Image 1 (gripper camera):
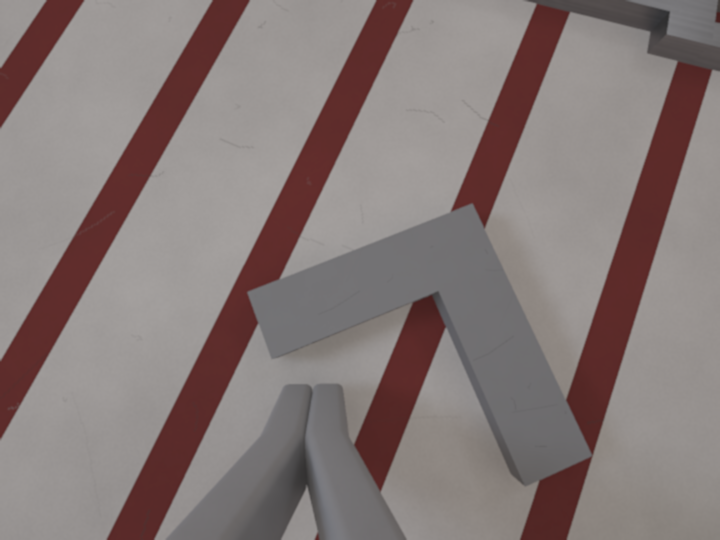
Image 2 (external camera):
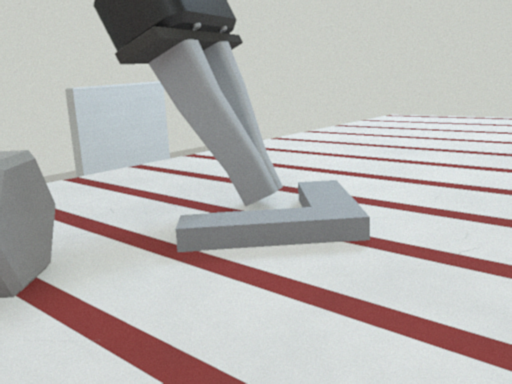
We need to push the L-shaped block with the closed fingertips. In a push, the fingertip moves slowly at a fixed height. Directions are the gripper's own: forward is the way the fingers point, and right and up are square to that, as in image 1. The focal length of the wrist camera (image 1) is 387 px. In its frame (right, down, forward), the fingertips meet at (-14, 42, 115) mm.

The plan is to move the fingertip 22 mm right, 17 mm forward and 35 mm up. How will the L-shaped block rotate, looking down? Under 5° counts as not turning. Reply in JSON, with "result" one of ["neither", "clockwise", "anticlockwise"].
{"result": "clockwise"}

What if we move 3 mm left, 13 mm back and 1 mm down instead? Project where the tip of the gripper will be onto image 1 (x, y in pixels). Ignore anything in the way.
(297, 444)
